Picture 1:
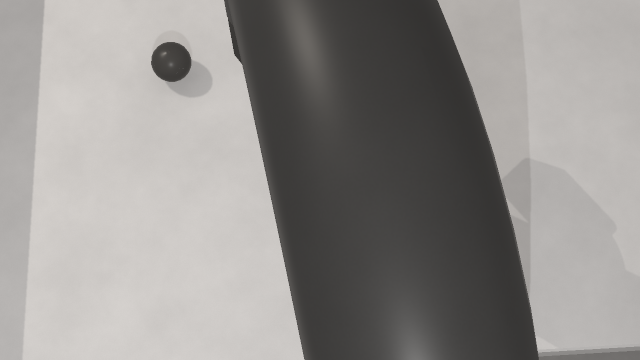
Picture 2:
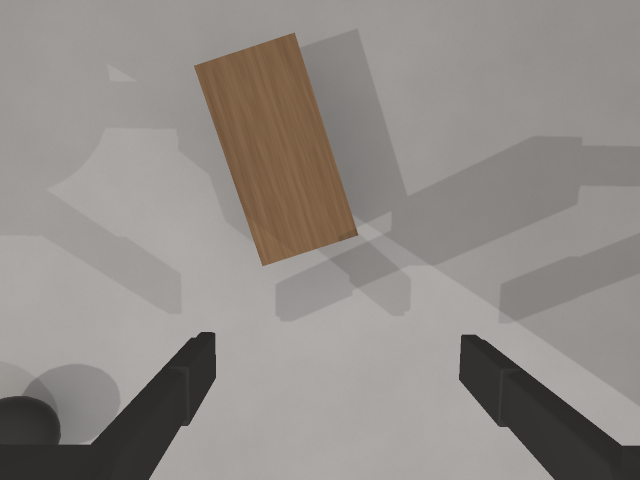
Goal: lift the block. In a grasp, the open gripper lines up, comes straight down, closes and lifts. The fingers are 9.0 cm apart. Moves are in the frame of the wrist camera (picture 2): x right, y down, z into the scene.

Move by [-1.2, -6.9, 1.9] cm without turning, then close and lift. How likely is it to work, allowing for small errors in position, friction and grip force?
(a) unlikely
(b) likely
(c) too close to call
b

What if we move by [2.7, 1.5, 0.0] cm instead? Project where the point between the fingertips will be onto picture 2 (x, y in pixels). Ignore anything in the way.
[410, 397]

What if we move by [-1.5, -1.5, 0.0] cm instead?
[297, 316]

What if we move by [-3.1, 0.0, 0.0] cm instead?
[255, 356]
